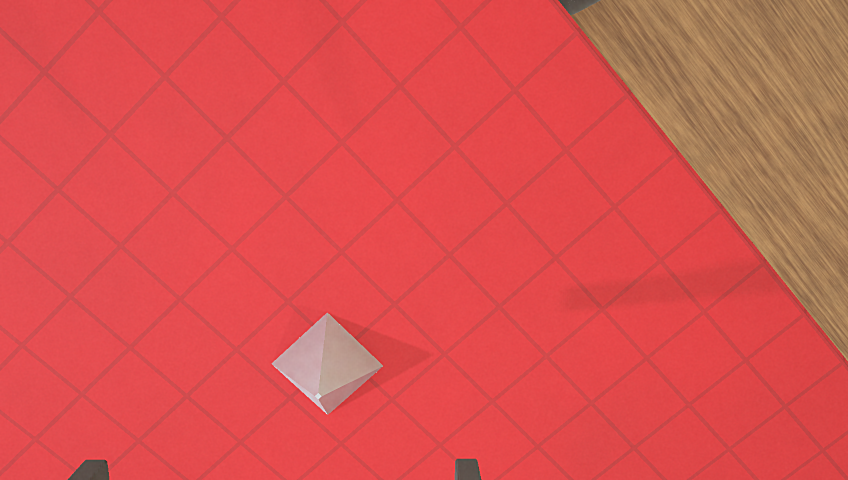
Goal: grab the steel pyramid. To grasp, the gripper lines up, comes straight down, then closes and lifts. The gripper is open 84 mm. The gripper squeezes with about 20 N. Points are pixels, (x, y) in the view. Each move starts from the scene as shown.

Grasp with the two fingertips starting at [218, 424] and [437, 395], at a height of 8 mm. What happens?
It slips out of the fingers as they lift.

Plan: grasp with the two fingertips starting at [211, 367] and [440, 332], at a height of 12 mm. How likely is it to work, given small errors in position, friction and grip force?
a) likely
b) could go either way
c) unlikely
c
